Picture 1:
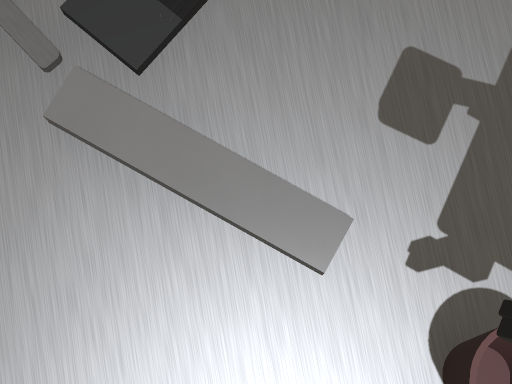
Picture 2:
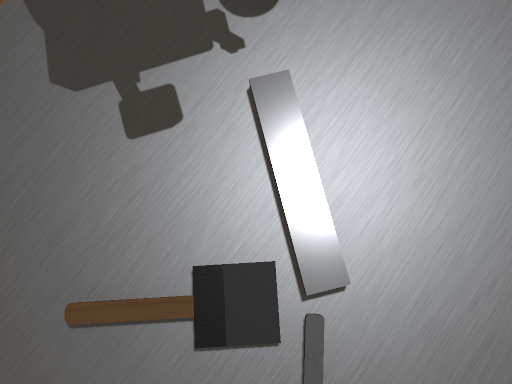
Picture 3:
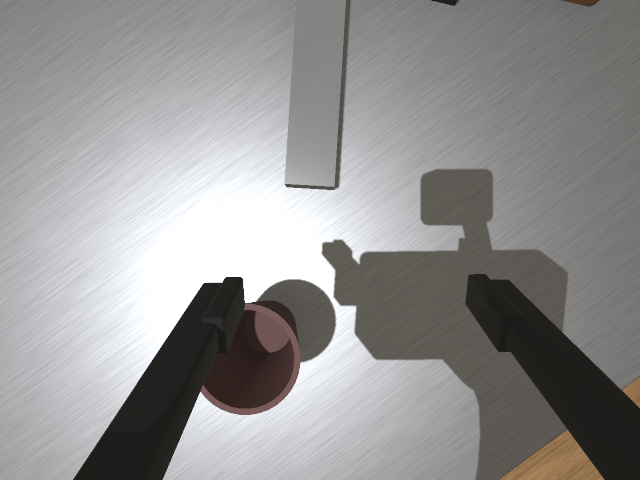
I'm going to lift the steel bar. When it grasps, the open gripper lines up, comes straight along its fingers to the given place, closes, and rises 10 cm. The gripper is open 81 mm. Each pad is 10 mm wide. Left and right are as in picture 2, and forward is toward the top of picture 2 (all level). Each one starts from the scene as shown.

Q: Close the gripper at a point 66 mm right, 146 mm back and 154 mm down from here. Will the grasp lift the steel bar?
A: No.

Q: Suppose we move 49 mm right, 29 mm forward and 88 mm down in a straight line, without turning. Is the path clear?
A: Yes

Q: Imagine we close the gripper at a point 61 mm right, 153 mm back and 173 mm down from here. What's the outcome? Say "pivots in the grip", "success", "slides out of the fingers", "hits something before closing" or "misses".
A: success

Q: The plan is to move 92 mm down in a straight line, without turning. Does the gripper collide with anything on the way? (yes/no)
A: no

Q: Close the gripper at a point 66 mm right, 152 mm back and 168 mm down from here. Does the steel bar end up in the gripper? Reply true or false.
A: true

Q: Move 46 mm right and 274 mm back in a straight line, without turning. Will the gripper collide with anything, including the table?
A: No.

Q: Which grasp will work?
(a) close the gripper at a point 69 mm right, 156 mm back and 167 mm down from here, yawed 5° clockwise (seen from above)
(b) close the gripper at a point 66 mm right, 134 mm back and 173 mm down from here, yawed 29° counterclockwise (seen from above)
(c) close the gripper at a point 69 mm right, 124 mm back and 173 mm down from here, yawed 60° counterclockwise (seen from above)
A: (a)

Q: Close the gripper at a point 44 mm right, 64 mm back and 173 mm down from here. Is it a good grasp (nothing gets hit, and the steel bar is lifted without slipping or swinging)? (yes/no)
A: no

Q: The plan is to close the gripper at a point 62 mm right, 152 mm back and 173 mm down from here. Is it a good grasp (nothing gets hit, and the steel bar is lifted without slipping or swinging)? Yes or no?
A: Yes
